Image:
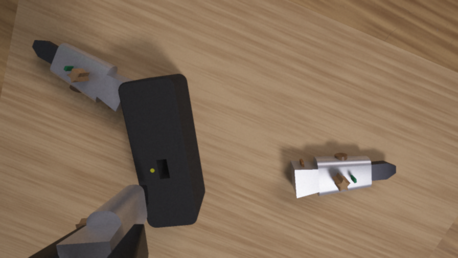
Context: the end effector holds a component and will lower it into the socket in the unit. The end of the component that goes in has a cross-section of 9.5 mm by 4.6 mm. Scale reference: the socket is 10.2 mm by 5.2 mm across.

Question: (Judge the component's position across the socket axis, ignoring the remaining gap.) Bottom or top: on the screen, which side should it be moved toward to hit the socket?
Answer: top
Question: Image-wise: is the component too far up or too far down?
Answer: Too far down
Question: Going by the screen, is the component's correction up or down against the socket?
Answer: The correction is up on the screen.
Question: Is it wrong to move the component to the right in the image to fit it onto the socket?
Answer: No
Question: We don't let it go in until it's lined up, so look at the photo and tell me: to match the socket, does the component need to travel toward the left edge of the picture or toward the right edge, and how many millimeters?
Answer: Toward the right edge, 7.3 mm
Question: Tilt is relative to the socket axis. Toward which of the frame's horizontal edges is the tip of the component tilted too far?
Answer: Toward the bottom edge
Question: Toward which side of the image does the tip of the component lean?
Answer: Left
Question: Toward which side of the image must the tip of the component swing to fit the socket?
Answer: Right
